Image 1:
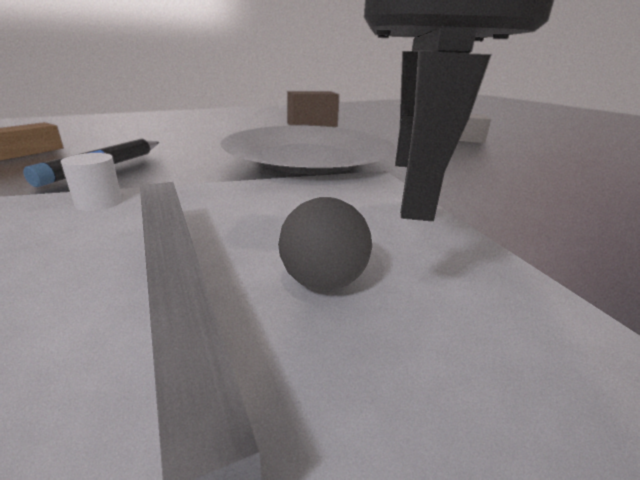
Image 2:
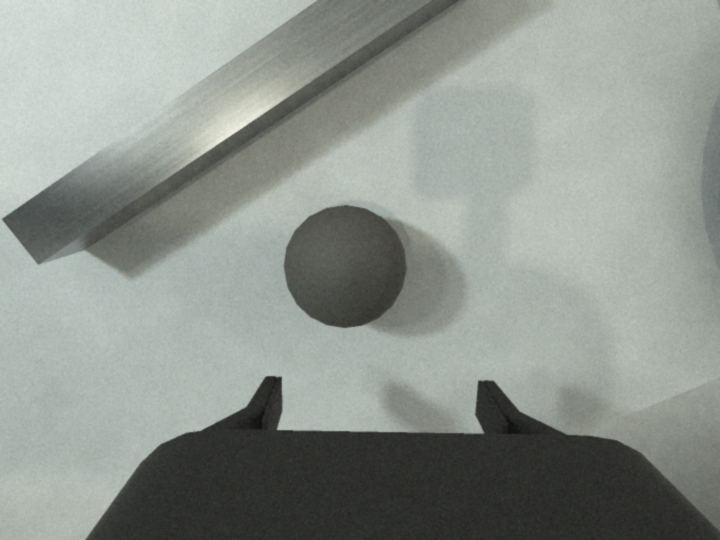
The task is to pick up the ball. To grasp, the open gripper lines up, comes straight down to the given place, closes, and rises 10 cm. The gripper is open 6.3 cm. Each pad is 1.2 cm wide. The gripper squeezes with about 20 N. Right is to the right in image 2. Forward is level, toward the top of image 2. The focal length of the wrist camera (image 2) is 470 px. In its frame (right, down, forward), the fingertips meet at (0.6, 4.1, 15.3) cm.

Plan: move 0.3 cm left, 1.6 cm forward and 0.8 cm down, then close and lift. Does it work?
No

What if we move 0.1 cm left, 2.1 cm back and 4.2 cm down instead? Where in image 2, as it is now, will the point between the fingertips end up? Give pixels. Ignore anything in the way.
(370, 393)

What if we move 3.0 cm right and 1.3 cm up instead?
(484, 416)
